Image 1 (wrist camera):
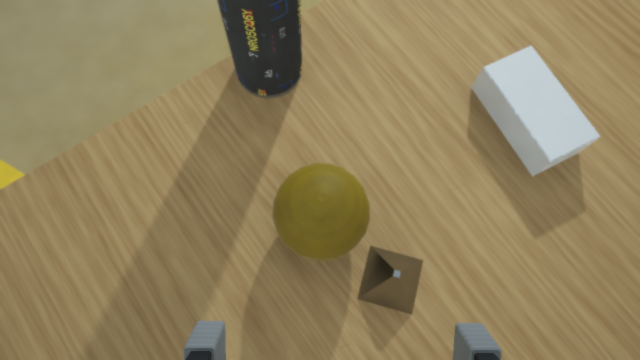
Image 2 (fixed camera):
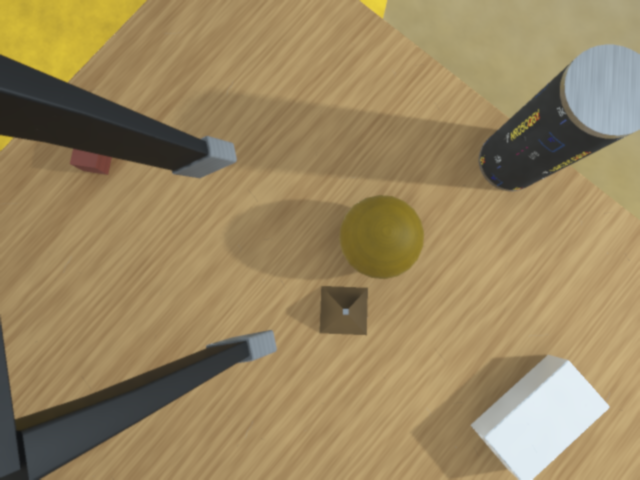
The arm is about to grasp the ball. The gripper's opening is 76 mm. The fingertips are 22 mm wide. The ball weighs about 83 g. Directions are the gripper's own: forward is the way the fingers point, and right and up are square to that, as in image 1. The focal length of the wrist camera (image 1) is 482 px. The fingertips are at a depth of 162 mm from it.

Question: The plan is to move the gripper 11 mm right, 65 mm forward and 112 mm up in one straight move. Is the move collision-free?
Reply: Yes

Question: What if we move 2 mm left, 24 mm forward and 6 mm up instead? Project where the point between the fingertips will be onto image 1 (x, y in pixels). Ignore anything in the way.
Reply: (330, 306)

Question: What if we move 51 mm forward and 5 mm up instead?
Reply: (333, 281)

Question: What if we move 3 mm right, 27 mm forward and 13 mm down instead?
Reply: (344, 349)

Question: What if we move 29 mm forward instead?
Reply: (335, 316)
